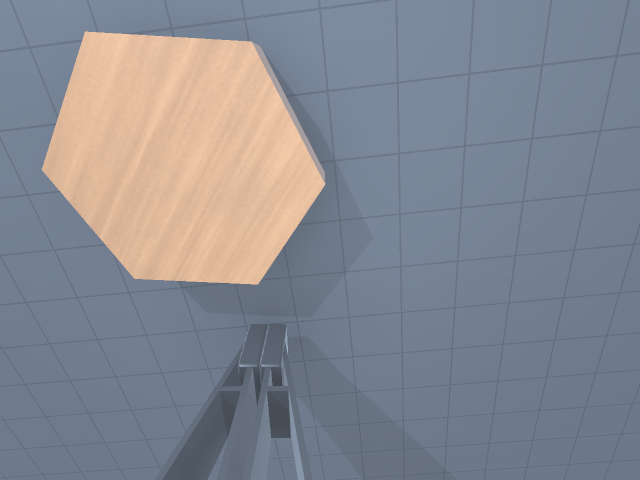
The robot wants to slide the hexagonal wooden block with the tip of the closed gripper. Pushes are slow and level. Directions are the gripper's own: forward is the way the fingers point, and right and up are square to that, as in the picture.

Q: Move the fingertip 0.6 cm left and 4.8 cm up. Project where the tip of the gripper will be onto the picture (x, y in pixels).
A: (238, 215)

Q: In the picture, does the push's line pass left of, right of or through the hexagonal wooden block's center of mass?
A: Right of it

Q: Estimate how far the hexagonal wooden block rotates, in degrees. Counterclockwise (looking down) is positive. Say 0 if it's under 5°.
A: 12
